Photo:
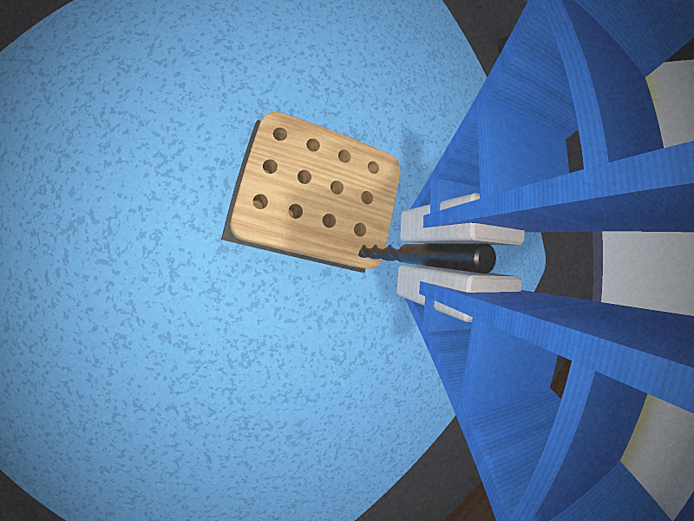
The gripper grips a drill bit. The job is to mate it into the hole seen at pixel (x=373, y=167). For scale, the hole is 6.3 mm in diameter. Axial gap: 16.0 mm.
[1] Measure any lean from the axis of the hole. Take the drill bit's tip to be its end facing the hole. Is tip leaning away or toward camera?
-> away
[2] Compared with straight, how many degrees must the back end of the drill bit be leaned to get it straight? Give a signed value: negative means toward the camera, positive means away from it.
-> +9°
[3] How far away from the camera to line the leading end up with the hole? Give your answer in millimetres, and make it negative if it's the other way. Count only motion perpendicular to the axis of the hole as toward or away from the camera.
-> 24.5
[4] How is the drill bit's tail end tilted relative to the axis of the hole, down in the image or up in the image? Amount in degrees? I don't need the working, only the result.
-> Up, 3°
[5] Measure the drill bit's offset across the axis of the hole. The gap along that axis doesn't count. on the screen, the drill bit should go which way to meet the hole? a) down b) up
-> b
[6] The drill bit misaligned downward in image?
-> Yes
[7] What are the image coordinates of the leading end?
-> x=362, y=251
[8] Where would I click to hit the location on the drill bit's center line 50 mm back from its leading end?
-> x=424, y=254
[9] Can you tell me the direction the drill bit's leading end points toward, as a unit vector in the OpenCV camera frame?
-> [-0.22, -0.04, 0.97]
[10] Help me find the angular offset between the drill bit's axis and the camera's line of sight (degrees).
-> 17°
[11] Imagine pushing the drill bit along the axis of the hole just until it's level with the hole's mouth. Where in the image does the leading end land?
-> x=346, y=250
